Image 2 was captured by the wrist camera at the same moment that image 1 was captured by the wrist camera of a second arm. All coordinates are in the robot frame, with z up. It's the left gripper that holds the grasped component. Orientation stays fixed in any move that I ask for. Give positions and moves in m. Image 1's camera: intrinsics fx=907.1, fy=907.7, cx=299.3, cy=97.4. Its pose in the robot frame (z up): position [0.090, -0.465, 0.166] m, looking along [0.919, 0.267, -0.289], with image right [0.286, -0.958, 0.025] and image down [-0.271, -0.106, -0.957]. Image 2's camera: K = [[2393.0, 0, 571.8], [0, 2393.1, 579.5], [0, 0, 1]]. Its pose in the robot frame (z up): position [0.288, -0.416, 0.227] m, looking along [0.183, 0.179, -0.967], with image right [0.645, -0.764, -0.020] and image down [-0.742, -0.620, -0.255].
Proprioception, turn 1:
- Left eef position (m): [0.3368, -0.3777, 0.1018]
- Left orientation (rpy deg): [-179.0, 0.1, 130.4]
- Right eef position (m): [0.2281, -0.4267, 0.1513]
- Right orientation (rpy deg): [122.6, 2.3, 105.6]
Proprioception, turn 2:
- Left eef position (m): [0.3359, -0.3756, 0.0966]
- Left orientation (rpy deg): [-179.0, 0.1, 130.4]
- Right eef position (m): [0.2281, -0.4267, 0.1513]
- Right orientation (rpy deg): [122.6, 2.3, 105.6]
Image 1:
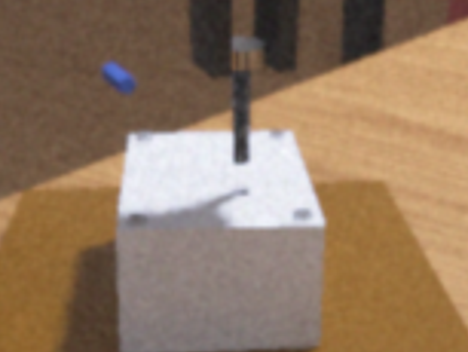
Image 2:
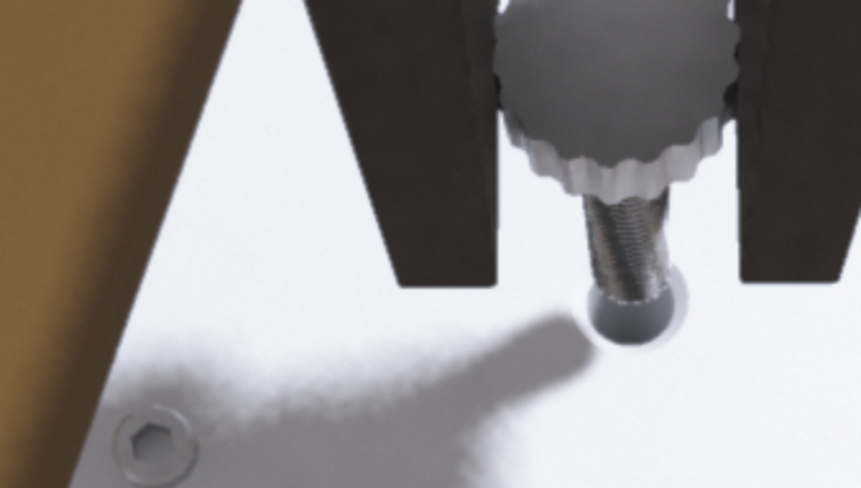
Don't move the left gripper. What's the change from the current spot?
[0.0000, 0.0000, 0.0000]
